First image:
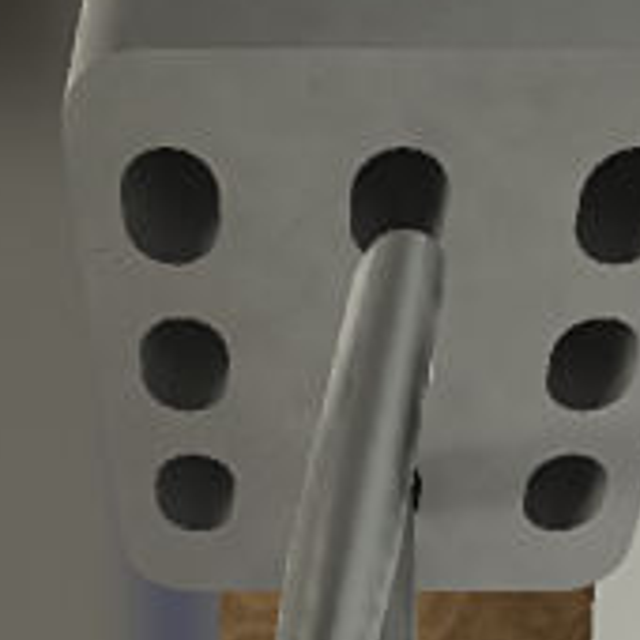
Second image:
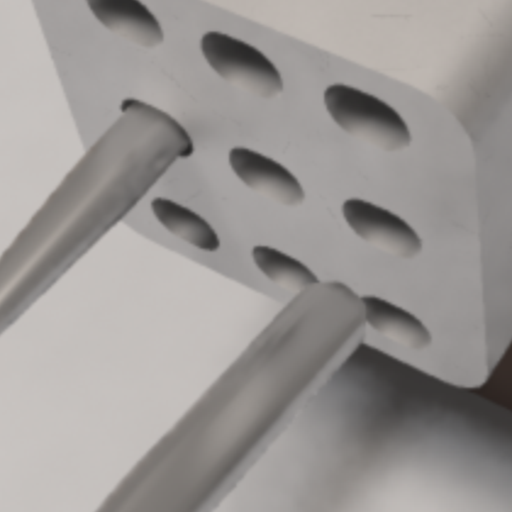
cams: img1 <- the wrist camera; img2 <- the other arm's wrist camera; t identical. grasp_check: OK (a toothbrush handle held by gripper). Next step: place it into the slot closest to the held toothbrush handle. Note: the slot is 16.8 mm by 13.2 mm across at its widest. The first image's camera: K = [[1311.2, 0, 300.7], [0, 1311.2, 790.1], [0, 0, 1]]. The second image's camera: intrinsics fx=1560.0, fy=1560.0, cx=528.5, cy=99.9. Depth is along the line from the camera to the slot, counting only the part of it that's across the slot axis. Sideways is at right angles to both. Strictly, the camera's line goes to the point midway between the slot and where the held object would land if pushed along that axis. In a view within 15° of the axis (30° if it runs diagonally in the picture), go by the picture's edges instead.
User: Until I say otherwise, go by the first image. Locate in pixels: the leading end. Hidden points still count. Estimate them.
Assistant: x=403, y=259

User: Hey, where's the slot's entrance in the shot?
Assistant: x=399, y=208

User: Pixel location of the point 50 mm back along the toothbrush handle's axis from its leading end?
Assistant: x=344, y=548

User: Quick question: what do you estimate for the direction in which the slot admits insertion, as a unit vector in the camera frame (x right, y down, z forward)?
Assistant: [0.00, -0.82, 0.57]

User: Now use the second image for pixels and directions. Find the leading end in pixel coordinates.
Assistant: x=346, y=299

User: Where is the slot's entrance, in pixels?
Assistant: x=382, y=229

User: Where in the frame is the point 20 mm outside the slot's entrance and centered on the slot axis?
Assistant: x=319, y=311

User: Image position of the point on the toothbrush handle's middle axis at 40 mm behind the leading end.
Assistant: x=199, y=460

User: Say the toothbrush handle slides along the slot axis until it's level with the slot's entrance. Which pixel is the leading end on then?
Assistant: x=395, y=234

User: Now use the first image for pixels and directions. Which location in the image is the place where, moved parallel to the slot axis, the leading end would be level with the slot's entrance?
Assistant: x=397, y=188

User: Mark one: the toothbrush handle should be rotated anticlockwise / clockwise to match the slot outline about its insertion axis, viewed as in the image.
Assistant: anticlockwise

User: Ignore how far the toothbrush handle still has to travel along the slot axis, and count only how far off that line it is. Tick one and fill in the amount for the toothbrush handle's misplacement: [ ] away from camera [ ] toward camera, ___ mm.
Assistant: Toward camera, 3 mm

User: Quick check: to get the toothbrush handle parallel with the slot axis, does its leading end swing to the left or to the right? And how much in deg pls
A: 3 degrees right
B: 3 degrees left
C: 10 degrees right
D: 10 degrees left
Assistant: D

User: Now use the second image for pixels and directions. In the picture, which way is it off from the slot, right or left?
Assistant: right
